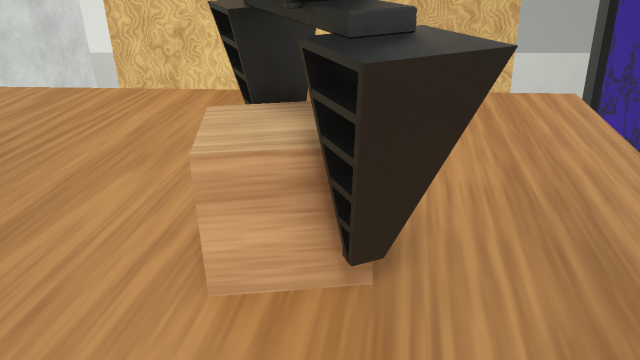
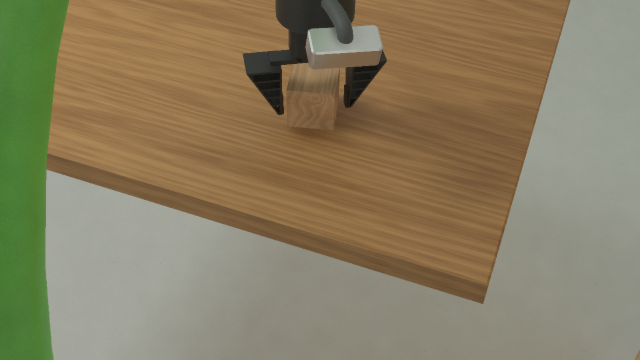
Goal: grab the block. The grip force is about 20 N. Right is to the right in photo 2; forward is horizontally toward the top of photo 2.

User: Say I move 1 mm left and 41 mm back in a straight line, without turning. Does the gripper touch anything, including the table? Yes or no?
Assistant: No
